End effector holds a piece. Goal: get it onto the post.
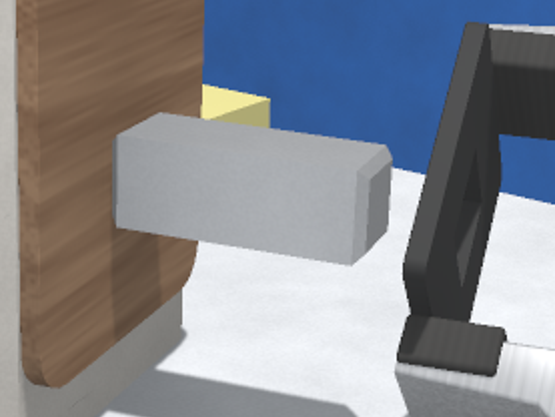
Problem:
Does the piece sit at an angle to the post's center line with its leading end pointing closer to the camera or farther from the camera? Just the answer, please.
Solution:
closer

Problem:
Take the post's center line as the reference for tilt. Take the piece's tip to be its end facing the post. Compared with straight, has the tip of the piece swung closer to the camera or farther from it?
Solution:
closer

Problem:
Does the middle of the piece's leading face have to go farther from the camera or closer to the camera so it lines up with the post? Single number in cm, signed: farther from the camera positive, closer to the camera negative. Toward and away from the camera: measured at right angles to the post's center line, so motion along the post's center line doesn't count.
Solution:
0.03
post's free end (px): (379, 205)
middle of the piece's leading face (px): (448, 216)
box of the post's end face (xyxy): [365, 158, 392, 254]
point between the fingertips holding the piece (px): (451, 215)
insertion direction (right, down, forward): [-0.96, -0.14, 0.23]
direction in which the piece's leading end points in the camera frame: [-0.97, -0.13, 0.19]
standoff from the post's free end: 1.38 cm
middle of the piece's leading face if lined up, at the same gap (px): (448, 216)
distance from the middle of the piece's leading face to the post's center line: 0.03 cm
